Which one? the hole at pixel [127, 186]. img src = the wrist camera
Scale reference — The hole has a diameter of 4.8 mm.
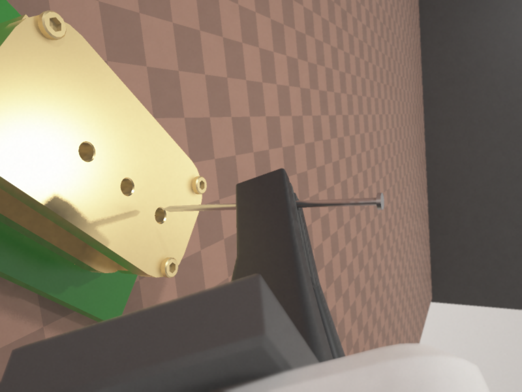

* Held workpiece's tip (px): (162, 209)
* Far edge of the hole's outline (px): (133, 186)
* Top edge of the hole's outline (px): (127, 178)
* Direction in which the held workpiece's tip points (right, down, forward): [-0.89, 0.04, 0.44]
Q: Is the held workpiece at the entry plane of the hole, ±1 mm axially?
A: No
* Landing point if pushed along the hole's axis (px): (148, 209)
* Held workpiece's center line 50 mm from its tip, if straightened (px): (321, 207)
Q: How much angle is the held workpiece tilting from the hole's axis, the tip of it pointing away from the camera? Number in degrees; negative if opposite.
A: -1
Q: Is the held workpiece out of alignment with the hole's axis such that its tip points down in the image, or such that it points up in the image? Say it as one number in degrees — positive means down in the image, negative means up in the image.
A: +1
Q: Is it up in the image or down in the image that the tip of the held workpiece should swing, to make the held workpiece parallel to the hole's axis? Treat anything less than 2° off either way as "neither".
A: neither
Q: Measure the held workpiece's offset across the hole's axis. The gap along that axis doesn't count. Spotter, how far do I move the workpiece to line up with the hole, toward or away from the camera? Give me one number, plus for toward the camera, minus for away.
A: +8.3 mm
